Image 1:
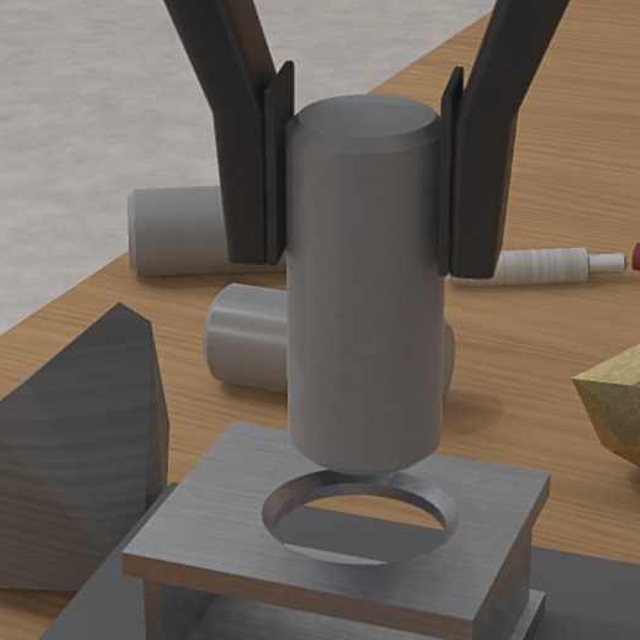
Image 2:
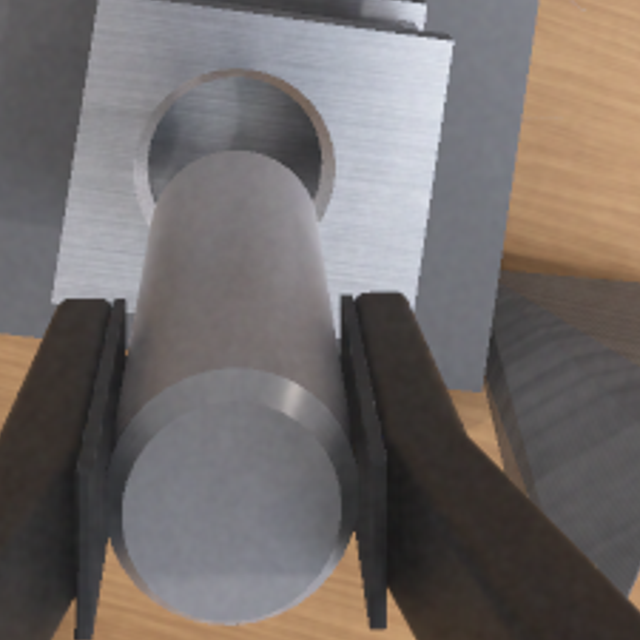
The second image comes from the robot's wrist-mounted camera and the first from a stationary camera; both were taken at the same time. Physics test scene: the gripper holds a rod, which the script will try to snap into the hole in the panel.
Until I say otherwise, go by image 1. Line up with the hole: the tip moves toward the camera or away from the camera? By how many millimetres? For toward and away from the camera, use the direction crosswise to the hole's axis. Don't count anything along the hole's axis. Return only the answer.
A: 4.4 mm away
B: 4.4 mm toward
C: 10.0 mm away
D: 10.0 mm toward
B
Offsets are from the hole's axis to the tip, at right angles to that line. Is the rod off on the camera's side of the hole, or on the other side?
the other side
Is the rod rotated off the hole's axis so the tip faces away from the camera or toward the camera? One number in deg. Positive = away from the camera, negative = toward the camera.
0
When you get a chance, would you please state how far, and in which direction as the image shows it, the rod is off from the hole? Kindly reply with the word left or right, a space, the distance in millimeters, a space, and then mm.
right 0.8 mm
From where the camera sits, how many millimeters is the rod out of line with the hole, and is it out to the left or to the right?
0.8 mm, to the right
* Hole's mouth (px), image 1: [359, 513]
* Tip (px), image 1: [364, 445]
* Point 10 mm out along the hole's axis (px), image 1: [359, 460]
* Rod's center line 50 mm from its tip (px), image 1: [366, 163]
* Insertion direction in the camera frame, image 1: [0.07, 0.92, 0.39]
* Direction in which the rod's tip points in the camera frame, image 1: [0.06, 0.92, 0.39]
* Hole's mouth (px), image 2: [235, 169]
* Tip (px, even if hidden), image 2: [234, 228]
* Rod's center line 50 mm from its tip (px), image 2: [232, 455]
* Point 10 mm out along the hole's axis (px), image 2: [234, 196]
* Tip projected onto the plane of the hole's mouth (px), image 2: [234, 197]
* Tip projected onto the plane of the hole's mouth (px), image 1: [364, 500]
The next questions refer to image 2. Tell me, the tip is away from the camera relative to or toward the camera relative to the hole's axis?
Away
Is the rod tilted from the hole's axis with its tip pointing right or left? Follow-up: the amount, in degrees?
0°
